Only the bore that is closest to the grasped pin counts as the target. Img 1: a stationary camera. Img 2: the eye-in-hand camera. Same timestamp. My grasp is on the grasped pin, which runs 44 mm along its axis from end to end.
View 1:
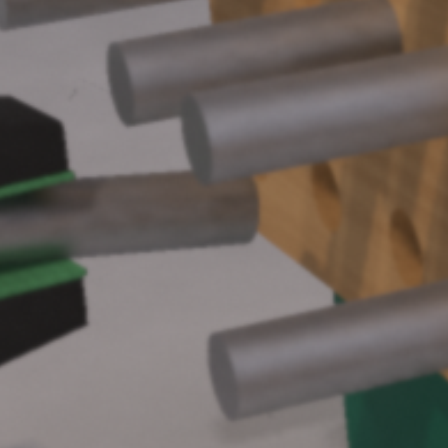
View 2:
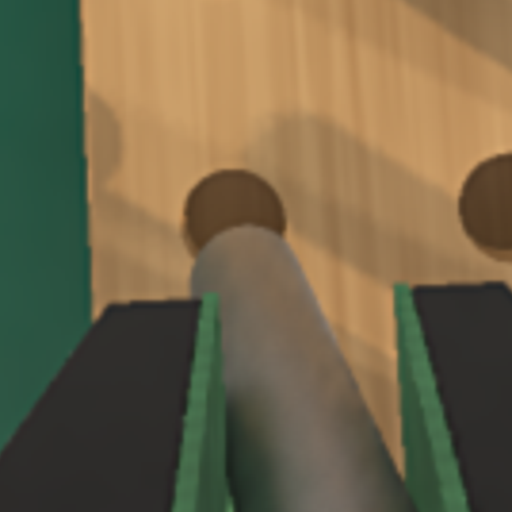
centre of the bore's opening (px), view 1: (326, 193)
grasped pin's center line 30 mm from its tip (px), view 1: (25, 221)
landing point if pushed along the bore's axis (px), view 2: (249, 246)
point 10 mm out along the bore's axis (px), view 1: (255, 208)
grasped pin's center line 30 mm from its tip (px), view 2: (306, 466)
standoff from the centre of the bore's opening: 12.4 mm

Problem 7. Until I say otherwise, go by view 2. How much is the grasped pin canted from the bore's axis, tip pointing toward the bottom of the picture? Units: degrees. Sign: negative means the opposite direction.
-5.0

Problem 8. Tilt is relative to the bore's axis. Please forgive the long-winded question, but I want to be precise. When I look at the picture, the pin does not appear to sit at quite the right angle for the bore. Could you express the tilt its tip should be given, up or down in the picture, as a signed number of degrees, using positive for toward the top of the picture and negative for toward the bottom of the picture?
-5.0°
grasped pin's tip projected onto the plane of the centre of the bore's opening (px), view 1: (331, 187)
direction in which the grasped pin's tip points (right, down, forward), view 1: [0.83, -0.05, 0.55]
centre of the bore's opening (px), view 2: (233, 223)
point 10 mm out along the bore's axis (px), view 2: (228, 250)

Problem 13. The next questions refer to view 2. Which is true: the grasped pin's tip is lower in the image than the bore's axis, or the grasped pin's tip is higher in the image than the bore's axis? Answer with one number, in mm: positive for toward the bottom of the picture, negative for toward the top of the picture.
2.2

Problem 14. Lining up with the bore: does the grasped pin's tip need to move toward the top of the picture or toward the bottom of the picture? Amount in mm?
up, 2.2 mm
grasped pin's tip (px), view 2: (245, 283)
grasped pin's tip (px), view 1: (243, 205)

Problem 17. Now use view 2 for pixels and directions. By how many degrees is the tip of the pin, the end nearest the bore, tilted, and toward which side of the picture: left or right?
9.4° to the left

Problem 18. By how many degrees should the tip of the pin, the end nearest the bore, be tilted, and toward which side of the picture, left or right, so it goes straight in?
9.4° to the right

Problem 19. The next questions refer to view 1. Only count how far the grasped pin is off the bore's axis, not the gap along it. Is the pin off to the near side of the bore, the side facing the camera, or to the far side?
near

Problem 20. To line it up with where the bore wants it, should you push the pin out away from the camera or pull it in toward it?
Push out

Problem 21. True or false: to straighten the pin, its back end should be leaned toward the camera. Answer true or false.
false
